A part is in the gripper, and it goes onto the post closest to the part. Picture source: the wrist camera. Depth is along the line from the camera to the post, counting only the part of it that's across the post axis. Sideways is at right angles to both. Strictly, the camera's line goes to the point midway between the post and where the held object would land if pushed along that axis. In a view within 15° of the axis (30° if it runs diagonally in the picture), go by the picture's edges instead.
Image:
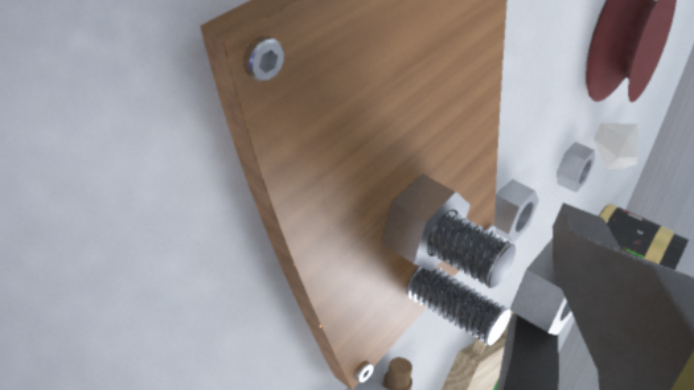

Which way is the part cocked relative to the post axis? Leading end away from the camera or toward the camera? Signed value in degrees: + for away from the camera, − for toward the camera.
1
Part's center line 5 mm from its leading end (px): (554, 286)
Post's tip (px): (503, 266)
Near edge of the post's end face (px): (496, 263)
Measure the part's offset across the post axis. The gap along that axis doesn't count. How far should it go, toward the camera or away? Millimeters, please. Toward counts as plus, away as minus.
+4.9 mm
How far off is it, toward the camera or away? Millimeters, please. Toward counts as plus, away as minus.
-4.9 mm
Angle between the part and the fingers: 67°
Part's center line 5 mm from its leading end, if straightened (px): (555, 286)
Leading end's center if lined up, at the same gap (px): (528, 280)
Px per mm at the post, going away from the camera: 1.2
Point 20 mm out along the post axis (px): (582, 307)
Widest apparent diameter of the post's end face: 50 px
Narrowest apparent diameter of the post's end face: 14 px
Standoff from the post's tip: 6.6 mm
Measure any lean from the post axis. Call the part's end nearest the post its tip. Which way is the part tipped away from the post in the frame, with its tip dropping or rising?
rising
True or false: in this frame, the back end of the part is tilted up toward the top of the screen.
False
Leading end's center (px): (536, 276)
